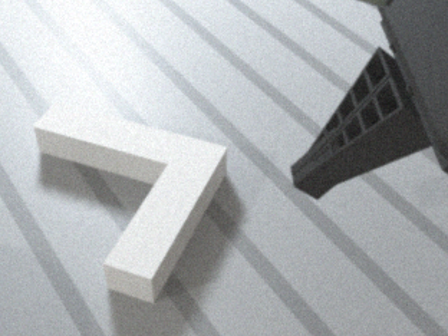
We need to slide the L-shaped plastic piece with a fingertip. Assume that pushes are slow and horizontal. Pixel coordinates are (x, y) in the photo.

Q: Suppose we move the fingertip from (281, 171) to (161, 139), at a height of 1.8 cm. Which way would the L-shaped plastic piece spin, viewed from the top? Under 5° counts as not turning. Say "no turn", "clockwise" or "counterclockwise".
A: counterclockwise

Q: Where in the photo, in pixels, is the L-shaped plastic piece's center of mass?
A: (141, 179)

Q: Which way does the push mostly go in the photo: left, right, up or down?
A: left
